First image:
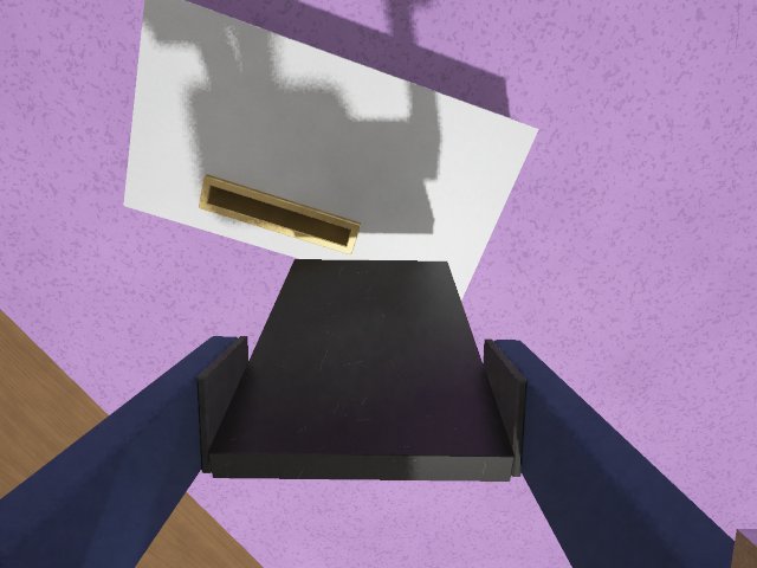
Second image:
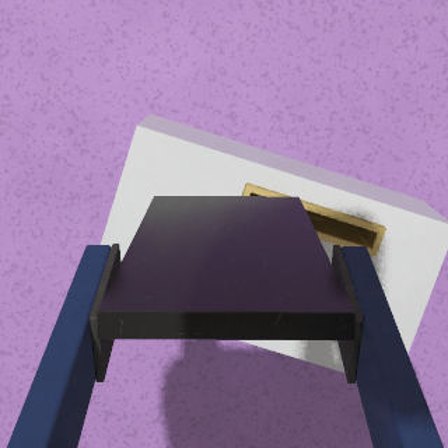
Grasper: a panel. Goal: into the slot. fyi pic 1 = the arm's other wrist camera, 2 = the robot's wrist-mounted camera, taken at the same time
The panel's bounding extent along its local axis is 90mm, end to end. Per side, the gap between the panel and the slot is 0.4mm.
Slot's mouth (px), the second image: (311, 220)
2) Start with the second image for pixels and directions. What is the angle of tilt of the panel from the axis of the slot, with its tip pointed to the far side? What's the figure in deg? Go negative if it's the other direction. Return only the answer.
0
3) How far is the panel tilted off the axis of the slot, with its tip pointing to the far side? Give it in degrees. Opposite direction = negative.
0
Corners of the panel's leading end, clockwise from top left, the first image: (294, 258), (447, 260), (446, 277), (295, 275)
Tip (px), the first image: (370, 268)
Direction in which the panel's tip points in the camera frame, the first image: [0.00, -0.42, 0.91]
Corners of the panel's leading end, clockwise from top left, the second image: (154, 195), (298, 196), (298, 212), (154, 212)
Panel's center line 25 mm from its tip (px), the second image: (226, 225)
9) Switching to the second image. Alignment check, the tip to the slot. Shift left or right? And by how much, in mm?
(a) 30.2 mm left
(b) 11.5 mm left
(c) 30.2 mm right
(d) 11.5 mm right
c
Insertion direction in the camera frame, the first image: [0.00, -0.42, 0.91]
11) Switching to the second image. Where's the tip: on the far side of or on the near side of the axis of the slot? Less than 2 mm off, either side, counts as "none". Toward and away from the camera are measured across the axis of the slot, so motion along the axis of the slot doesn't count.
Near side
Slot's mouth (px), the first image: (280, 217)
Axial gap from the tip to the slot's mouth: 19.2 mm
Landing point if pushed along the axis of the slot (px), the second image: (226, 190)
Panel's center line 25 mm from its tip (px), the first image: (369, 300)
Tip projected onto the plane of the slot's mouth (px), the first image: (371, 248)
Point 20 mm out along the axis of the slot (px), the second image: (320, 237)
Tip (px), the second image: (226, 204)
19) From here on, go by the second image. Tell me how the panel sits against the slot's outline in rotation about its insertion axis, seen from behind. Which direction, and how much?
Counterclockwise, 18 degrees
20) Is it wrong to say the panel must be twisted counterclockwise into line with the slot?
Yes
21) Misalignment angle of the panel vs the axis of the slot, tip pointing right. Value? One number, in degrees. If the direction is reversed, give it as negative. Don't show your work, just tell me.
0
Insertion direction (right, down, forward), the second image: [0.01, -0.11, 0.99]
